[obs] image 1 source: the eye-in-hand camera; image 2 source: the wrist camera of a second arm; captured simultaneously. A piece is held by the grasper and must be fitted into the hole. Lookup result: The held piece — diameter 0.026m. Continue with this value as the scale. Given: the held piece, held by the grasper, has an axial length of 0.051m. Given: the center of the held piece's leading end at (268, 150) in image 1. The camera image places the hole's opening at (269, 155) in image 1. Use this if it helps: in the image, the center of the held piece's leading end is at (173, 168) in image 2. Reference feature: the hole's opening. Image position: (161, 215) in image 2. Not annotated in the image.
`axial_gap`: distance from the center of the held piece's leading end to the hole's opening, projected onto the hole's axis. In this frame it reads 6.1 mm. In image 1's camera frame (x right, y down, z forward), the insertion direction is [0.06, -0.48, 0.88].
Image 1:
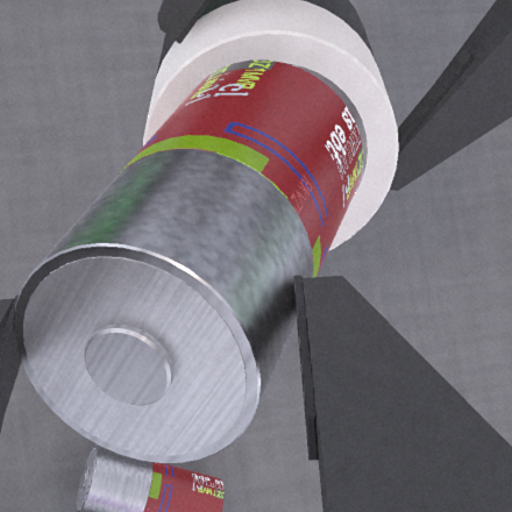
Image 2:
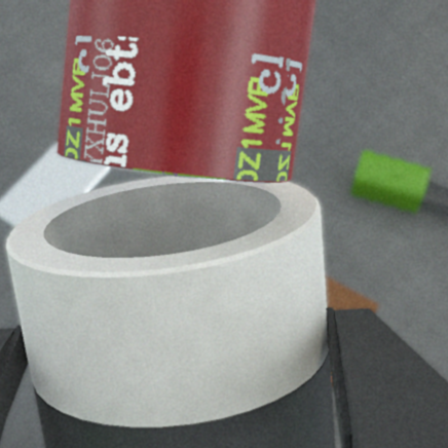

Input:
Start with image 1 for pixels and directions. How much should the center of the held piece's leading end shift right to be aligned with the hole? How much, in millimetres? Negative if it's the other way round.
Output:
0.2
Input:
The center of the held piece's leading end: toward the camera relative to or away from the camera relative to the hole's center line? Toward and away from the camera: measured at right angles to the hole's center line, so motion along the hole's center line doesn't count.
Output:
toward
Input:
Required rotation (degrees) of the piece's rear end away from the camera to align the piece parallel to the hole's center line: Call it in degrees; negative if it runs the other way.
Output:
-1
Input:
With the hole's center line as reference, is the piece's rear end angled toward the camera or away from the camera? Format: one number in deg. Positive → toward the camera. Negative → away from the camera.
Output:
-1
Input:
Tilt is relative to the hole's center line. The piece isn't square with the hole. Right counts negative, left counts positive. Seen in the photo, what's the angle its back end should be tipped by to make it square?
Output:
-17°
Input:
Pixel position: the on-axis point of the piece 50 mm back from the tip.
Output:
(130, 361)
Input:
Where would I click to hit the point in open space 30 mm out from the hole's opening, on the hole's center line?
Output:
(275, 257)
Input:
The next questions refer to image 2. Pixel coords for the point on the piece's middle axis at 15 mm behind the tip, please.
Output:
(189, 29)
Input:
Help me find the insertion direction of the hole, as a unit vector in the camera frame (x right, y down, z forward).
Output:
[0.12, 0.93, 0.36]
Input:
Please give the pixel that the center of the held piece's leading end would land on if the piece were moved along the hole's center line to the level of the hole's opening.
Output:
(180, 220)
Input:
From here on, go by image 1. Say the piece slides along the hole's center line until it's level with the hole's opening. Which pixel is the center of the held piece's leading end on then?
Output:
(267, 133)
